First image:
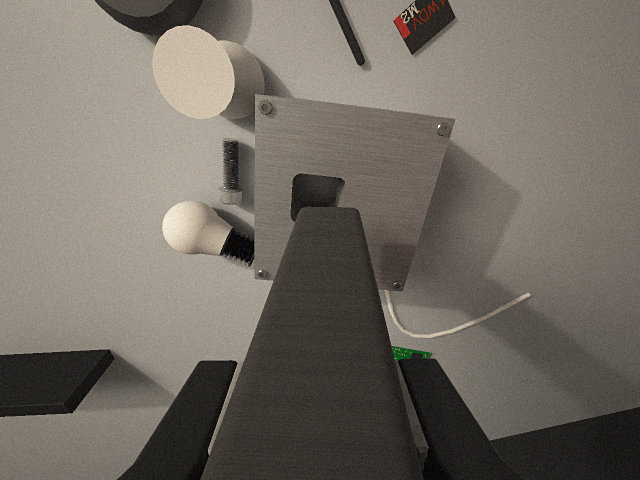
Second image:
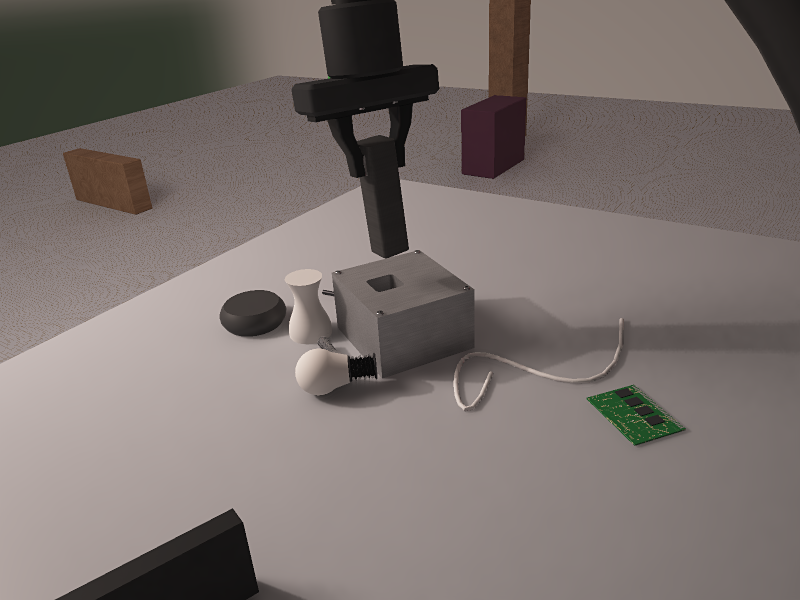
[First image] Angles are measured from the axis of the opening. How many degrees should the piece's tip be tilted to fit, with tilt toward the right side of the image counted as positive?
-3°
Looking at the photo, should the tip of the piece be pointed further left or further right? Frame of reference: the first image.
It should be pointed further left.
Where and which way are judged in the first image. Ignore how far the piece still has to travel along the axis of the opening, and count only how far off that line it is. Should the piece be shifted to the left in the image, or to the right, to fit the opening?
It should be shifted to the left.
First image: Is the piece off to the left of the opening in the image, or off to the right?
It's off to the right.
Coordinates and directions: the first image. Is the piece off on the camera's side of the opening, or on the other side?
the other side
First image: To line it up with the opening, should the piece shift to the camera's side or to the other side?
the camera's side
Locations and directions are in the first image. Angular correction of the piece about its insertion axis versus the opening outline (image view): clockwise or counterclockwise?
clockwise
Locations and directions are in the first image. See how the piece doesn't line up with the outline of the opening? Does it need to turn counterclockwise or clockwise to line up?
clockwise
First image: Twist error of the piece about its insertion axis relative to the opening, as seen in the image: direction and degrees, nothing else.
counterclockwise 6°
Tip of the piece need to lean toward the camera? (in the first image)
Yes
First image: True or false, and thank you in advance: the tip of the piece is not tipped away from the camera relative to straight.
False
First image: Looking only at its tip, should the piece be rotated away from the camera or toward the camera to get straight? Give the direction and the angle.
Toward the camera, 2°
